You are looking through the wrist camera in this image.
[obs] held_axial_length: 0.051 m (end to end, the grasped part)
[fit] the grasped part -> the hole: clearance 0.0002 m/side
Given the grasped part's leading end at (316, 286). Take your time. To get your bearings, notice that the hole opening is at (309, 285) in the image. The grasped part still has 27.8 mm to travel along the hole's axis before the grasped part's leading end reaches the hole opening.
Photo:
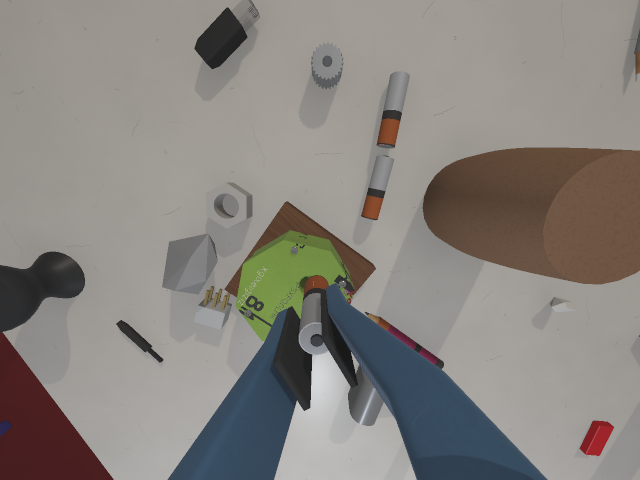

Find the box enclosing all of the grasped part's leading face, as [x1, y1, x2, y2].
[304, 274, 328, 297]

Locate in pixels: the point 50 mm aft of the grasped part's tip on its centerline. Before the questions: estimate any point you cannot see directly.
(316, 339)

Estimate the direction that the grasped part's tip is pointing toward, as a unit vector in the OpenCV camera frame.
[-0.02, -0.21, 0.98]

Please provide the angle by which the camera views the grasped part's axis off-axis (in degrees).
23°

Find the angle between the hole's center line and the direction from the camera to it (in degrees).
25°

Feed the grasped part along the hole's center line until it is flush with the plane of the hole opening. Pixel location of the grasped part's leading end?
(317, 269)

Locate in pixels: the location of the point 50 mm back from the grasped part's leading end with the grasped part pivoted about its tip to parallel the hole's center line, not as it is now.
(313, 342)

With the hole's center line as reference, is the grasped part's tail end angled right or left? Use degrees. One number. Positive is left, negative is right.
-1

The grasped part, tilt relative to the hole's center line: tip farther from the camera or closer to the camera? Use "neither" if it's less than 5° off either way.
neither

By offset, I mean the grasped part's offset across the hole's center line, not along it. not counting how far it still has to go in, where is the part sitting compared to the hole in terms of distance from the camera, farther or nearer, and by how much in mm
nearer, 13 mm

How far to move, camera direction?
13 mm away from the camera.

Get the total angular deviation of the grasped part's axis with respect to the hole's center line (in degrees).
2°
